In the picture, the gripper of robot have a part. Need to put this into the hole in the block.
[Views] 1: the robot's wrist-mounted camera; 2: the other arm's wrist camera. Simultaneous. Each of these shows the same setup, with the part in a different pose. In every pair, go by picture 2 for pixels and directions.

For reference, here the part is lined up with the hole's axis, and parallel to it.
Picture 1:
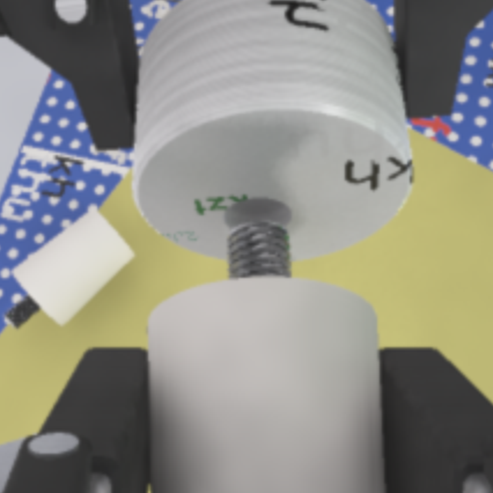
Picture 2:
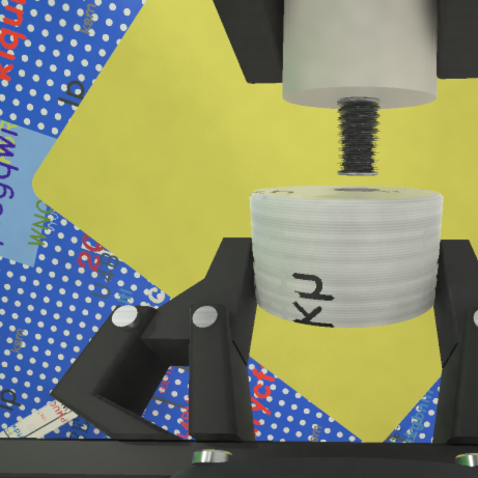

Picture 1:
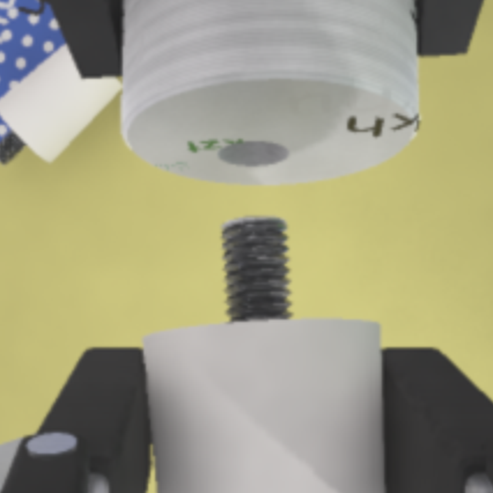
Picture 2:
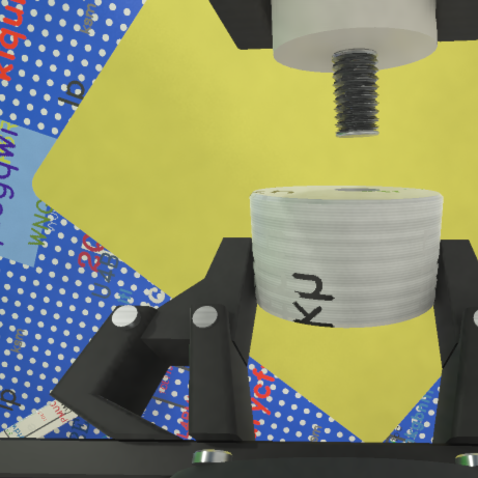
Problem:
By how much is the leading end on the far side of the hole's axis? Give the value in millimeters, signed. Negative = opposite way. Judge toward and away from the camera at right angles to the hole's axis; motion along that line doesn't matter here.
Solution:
-3
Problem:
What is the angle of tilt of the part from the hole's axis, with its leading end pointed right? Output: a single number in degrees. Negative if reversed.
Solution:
3
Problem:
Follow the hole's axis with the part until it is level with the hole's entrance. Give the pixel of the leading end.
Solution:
(356, 190)

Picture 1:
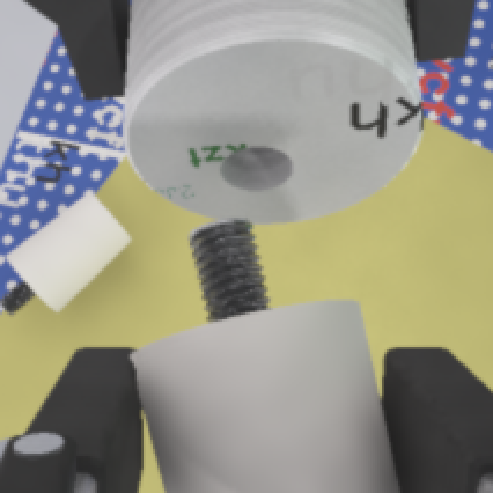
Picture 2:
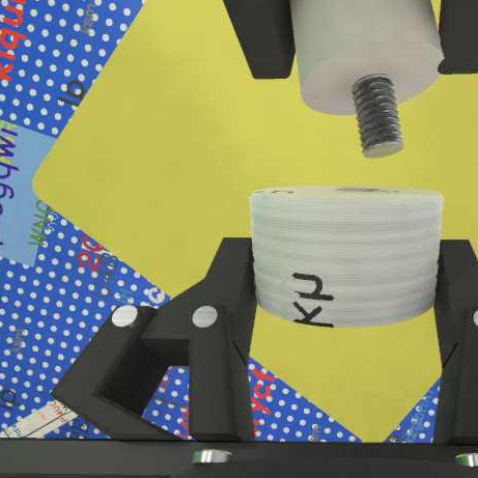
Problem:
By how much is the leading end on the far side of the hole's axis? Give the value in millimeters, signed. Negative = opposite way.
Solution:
2
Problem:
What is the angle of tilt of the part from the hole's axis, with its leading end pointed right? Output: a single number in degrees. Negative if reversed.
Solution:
11
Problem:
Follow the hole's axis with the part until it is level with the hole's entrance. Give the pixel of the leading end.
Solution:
(382, 189)

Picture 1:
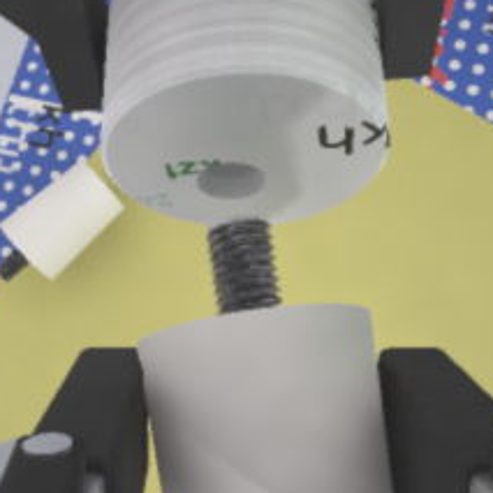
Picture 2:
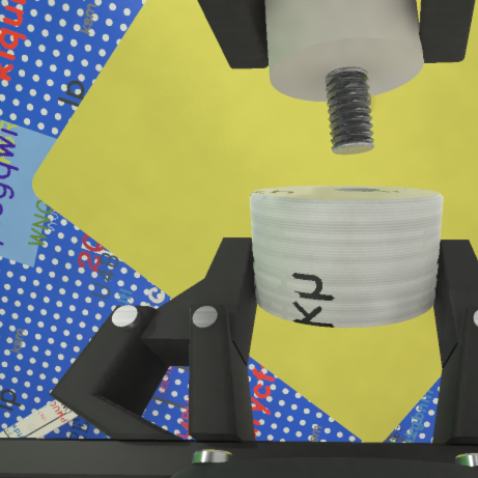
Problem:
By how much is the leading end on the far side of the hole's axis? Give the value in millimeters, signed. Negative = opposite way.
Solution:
-2
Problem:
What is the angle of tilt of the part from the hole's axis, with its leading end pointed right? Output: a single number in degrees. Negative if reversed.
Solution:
6
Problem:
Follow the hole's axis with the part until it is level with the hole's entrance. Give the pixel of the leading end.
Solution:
(352, 190)

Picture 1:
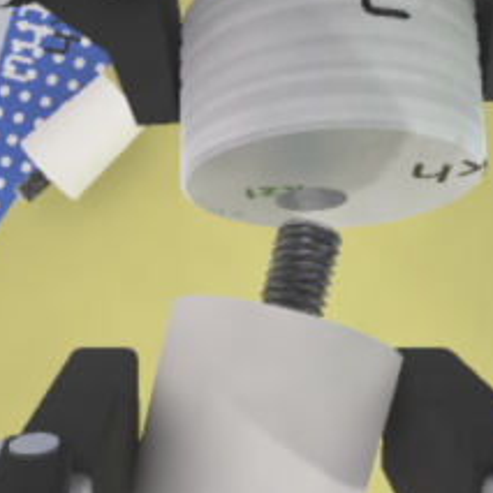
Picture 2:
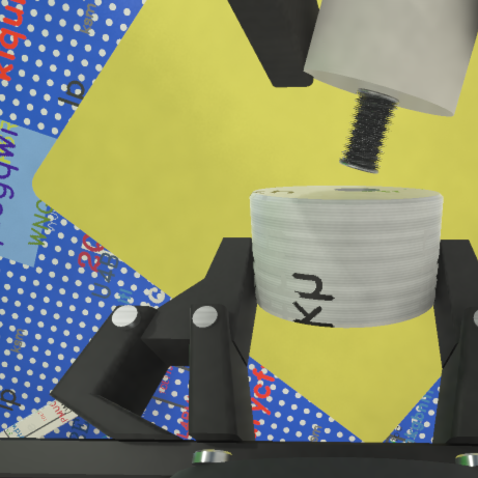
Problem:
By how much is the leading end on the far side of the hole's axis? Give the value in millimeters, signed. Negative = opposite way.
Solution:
0
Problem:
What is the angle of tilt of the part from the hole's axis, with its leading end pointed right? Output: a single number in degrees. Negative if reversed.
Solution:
-15
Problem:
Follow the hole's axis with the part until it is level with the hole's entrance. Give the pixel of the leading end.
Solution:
(358, 189)

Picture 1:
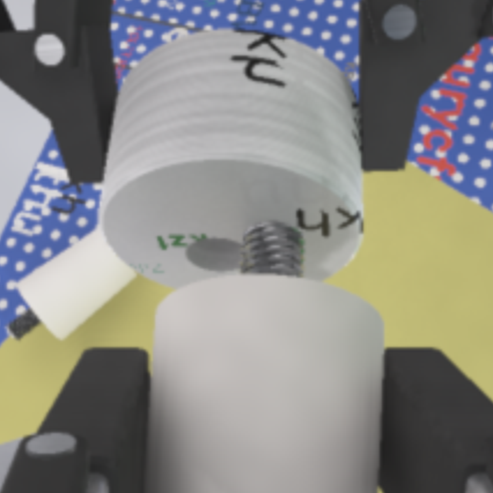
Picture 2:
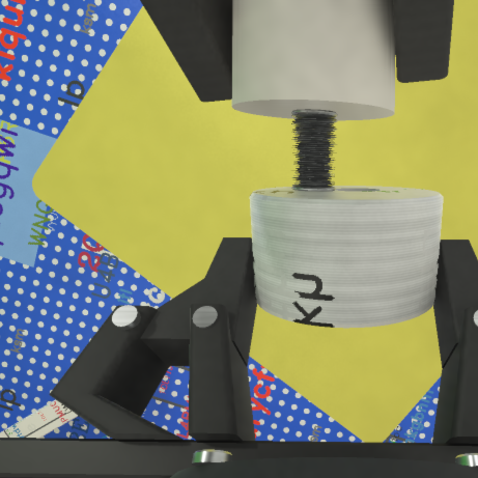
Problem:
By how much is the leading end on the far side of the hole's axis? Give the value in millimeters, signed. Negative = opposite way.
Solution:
-5
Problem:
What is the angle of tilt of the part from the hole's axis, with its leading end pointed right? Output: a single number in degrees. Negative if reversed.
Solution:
-1
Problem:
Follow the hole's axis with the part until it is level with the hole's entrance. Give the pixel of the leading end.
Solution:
(313, 191)
